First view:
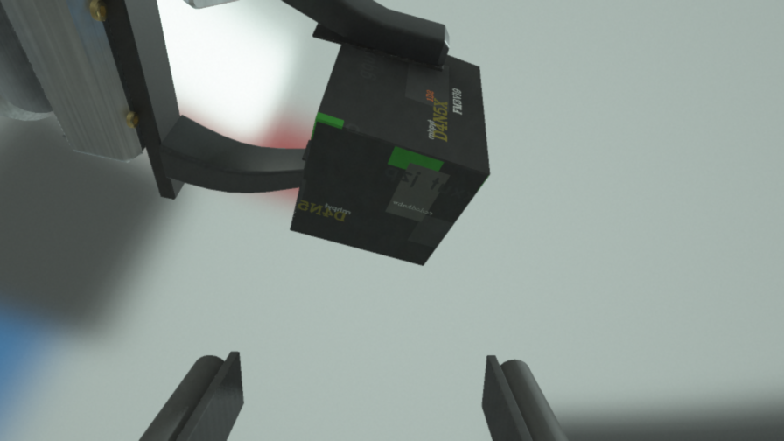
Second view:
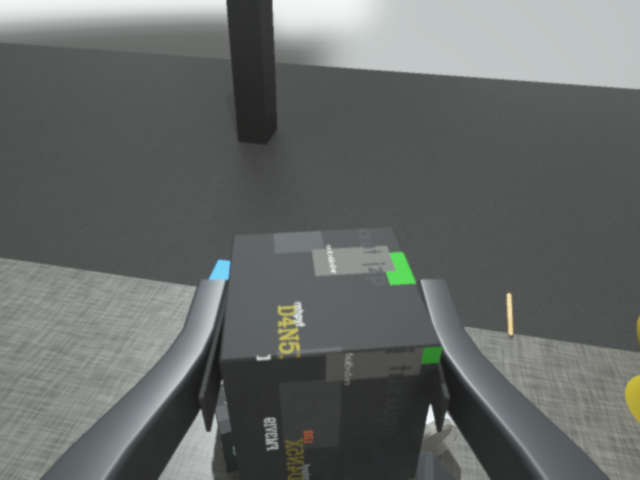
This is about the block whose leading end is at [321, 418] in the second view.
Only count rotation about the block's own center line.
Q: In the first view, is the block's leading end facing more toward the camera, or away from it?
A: Toward

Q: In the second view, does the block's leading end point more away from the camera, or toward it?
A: Away

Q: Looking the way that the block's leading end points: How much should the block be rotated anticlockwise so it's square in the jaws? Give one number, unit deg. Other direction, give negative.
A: -5
